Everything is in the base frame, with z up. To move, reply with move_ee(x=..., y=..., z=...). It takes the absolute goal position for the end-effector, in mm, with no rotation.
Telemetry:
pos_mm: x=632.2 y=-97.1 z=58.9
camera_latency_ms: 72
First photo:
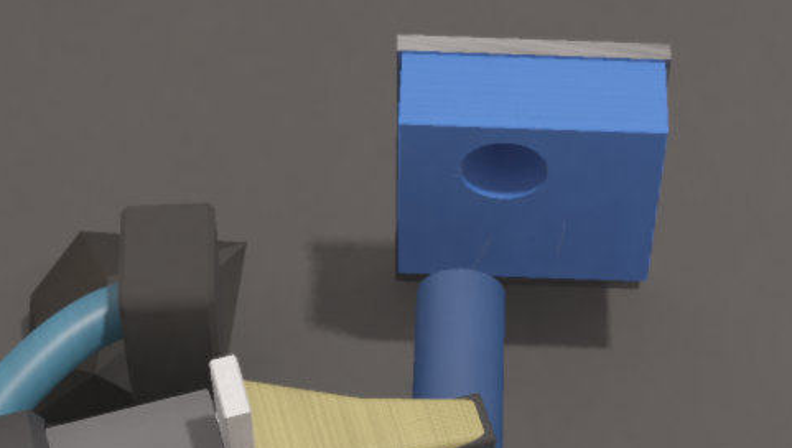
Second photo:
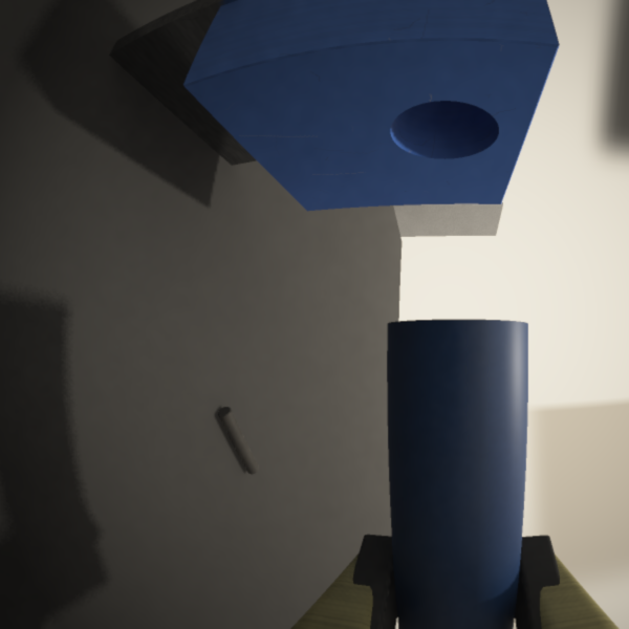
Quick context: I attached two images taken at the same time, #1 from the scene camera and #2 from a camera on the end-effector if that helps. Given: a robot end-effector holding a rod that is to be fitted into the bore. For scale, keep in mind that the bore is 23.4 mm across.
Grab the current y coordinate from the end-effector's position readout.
-97.1 mm
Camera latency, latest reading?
72 ms
